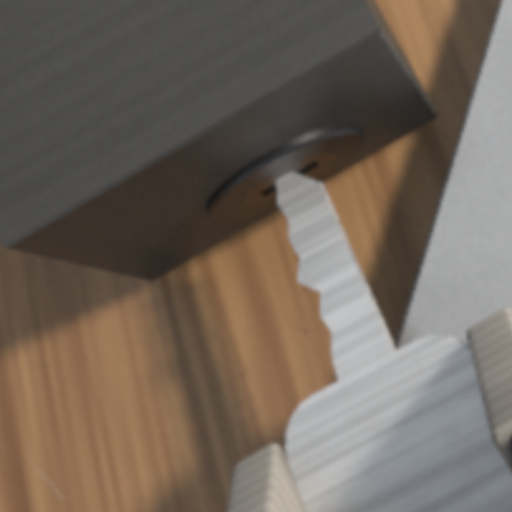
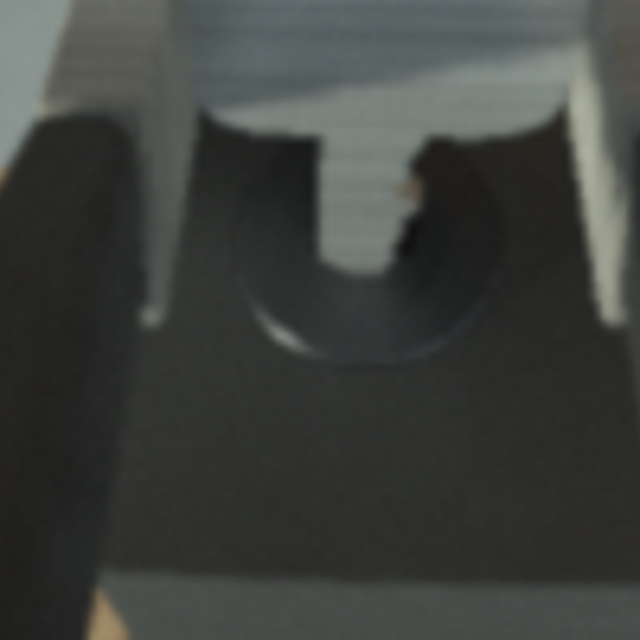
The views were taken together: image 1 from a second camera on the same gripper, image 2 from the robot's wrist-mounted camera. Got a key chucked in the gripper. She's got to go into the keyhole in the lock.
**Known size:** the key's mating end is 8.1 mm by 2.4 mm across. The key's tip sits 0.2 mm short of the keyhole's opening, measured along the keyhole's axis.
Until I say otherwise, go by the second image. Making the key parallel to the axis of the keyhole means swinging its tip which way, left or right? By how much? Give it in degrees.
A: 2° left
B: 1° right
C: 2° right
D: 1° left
C
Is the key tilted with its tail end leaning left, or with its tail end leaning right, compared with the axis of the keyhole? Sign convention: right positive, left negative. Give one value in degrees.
2
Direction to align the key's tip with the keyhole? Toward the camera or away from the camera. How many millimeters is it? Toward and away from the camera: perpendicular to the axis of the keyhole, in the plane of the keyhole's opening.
Away, 2.2 mm
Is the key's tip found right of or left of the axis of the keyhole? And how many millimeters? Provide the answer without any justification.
Left, 0.2 mm
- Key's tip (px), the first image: x=286, y=177
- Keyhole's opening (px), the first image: x=289, y=178
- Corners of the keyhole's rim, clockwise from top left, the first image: x=258, y=192, x=314, y=160, x=319, y=164, x=264, y=196
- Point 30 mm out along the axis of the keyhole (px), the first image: x=390, y=392
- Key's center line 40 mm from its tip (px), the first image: x=415, y=482
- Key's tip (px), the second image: x=366, y=260
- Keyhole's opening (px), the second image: x=367, y=238
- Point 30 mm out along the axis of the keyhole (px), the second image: x=364, y=63
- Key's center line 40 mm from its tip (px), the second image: x=384, y=14
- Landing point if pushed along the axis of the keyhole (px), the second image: x=366, y=261
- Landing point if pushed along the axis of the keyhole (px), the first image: x=285, y=175
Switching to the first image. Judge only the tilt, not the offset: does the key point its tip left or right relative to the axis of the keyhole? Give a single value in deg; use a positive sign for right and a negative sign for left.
2
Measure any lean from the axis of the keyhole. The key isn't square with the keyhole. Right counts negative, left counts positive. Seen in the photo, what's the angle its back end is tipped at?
2°
